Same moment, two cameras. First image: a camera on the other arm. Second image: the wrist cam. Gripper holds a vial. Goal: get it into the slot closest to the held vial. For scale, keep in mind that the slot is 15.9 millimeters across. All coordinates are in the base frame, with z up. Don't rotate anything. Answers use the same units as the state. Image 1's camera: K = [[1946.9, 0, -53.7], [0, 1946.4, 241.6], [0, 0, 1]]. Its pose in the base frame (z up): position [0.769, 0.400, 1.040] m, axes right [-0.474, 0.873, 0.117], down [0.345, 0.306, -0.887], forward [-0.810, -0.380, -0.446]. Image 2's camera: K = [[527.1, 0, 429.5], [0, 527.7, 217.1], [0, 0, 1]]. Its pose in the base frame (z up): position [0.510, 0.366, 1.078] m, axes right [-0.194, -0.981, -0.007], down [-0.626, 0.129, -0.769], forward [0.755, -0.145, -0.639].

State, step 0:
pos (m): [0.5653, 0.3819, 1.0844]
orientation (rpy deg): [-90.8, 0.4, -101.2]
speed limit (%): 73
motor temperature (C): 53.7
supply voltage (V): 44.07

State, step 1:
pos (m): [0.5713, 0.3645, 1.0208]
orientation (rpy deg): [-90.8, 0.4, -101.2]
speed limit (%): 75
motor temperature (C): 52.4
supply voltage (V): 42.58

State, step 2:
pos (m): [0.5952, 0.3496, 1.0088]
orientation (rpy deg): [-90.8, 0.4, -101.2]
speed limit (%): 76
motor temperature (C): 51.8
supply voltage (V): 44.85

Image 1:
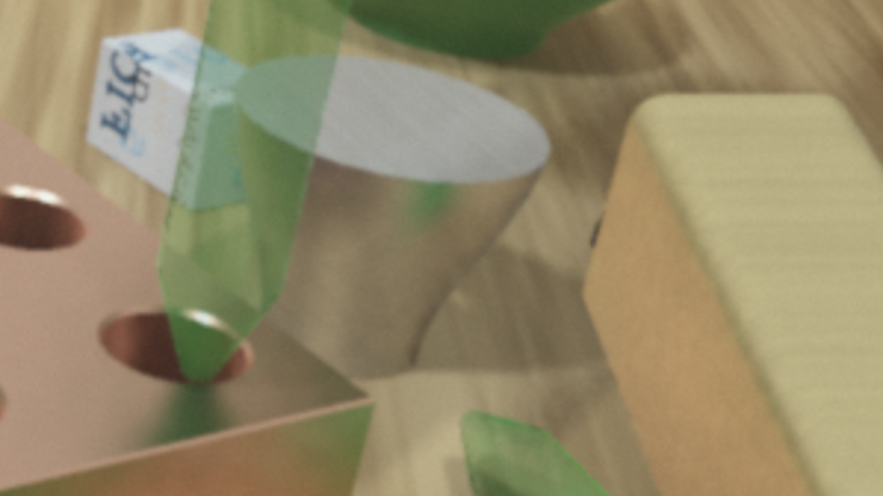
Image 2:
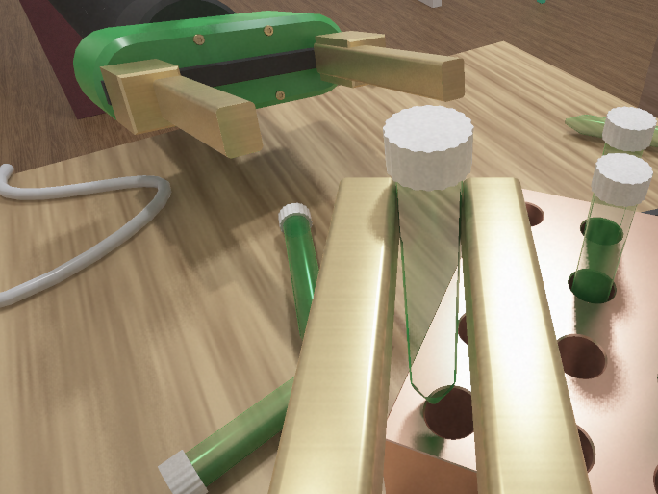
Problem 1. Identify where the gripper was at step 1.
[0.5713, 0.3645, 1.0208]
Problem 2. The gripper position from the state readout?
[0.5952, 0.3496, 1.0088]
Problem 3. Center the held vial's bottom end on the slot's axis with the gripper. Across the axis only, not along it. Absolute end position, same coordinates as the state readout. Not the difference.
[0.5904, 0.3450, 1.0088]
